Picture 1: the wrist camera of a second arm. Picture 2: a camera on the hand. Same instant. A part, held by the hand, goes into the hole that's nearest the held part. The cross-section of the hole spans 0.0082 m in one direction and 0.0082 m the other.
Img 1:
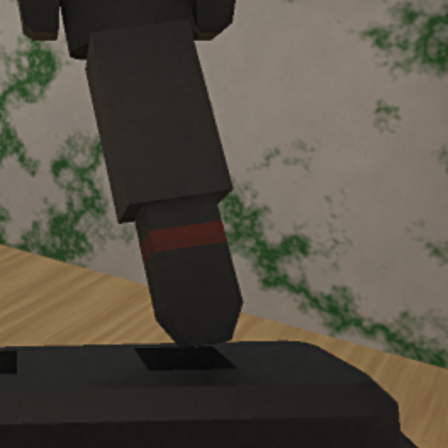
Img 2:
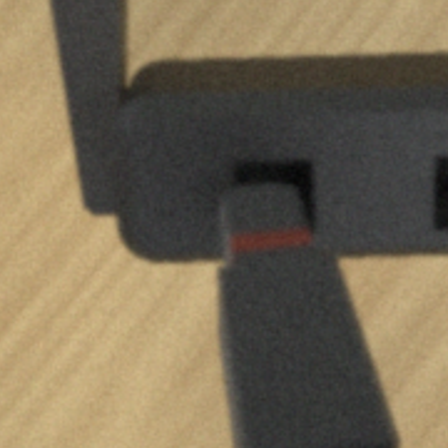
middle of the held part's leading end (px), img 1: (205, 344)
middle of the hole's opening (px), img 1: (182, 357)
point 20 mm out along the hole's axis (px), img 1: (173, 151)
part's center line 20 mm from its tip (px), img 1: (159, 150)
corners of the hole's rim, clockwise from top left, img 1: (133, 348), (212, 346), (239, 368), (149, 370)
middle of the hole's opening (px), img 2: (275, 198)
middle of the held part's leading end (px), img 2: (254, 201)
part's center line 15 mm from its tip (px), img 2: (279, 310)
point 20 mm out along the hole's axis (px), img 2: (285, 292)
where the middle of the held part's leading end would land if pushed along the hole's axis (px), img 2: (253, 197)
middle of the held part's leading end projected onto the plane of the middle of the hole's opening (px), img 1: (205, 357)
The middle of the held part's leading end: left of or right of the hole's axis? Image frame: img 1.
right
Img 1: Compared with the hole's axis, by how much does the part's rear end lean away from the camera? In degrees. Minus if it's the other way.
14.4
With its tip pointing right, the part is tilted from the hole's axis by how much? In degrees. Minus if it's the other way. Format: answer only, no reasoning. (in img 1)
10.7
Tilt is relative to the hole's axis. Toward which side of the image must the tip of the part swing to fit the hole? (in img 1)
Left
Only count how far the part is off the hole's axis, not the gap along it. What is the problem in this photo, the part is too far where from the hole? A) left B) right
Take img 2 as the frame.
A
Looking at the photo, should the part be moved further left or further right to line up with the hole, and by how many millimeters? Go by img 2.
Further right, 2.2 mm
